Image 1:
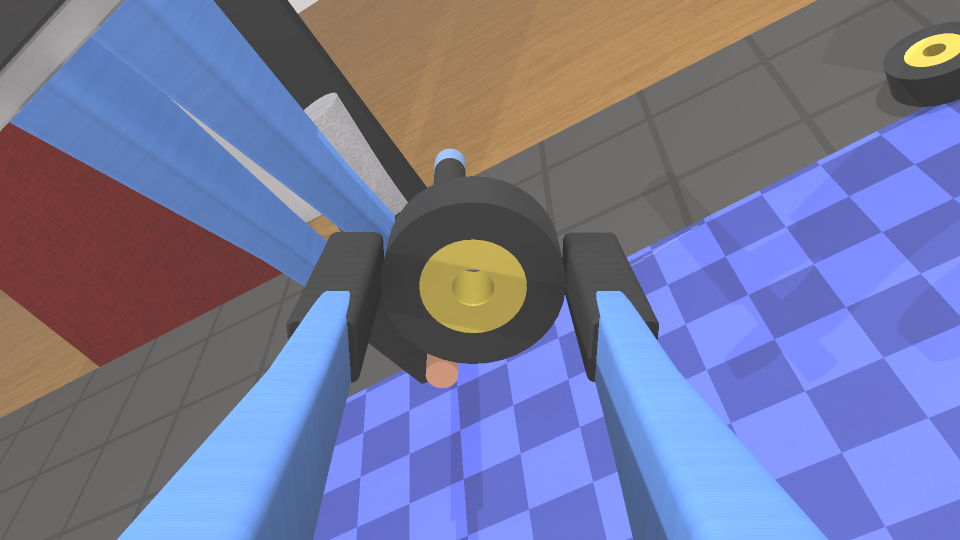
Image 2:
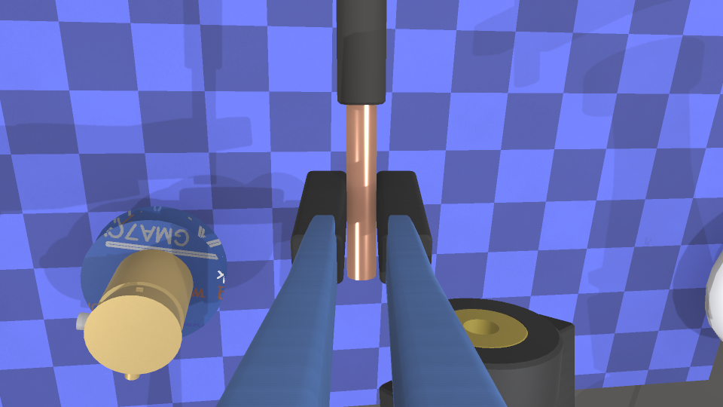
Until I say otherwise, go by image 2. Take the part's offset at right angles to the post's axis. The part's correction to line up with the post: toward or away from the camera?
Away
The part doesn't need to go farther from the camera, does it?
Yes, it does.
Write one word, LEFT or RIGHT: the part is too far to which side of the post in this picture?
RIGHT
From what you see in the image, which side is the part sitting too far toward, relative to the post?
The right
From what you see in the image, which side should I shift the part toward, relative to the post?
The left
